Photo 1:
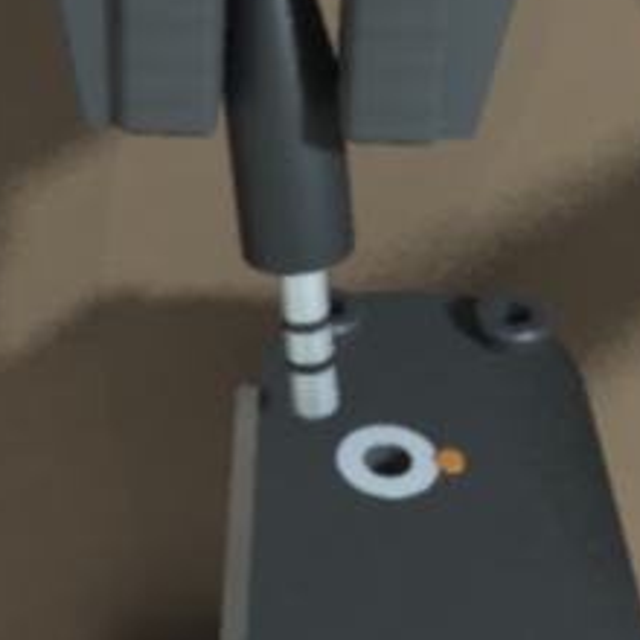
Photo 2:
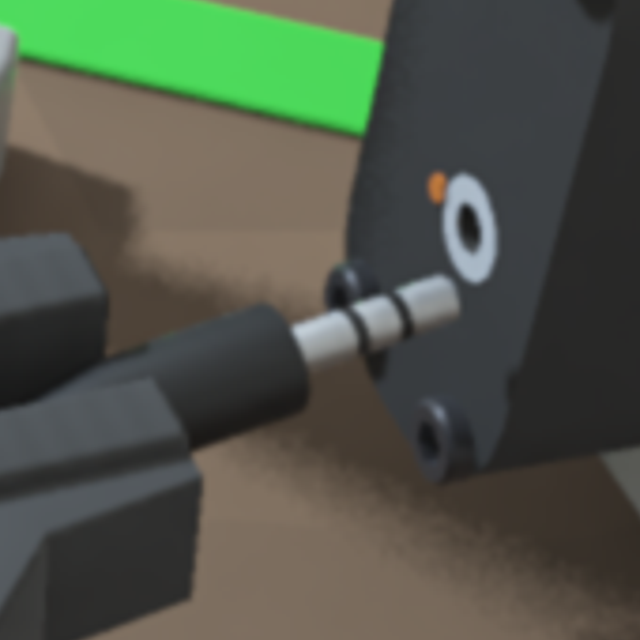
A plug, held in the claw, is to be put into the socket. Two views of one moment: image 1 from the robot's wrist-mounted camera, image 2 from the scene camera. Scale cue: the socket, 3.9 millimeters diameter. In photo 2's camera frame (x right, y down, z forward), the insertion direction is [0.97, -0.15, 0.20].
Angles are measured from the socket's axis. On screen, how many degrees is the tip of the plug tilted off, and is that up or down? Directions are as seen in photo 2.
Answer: 10°, up
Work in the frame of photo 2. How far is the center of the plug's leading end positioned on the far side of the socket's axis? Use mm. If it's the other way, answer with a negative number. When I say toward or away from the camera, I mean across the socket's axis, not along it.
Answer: -3.5
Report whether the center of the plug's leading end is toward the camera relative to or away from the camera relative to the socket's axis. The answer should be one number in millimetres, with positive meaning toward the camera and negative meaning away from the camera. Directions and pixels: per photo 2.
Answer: +3.5
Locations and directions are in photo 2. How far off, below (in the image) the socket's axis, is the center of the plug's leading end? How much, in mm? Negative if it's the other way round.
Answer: +4.6
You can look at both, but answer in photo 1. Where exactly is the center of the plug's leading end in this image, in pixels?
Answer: (315, 409)
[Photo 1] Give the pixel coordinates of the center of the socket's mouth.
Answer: (388, 460)
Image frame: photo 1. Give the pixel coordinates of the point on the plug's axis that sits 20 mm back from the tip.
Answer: (290, 172)
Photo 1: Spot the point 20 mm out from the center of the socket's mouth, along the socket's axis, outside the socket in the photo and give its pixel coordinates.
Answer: (407, 244)
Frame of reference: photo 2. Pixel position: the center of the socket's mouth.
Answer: (469, 228)
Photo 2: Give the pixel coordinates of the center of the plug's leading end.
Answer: (451, 297)
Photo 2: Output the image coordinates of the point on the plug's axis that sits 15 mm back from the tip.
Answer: (266, 363)
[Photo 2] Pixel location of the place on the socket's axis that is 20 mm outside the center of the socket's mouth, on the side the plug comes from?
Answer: (212, 268)
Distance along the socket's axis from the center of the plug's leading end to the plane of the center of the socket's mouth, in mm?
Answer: 3.9 mm
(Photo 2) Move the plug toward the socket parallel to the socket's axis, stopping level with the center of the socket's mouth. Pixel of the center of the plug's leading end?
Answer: (502, 288)
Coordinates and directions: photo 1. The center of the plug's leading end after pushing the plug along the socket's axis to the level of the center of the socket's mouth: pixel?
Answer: (313, 449)
